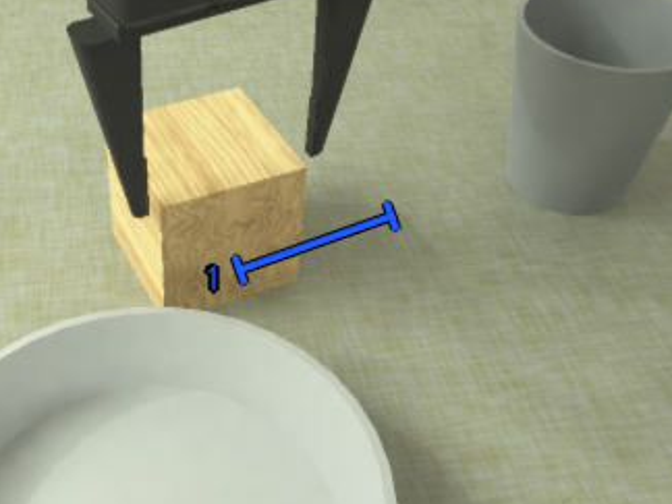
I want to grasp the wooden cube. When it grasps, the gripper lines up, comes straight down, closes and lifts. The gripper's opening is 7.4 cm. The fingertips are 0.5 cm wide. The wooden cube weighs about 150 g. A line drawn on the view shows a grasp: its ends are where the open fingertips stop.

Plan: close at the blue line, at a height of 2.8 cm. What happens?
The fingers miss it, and close on air.
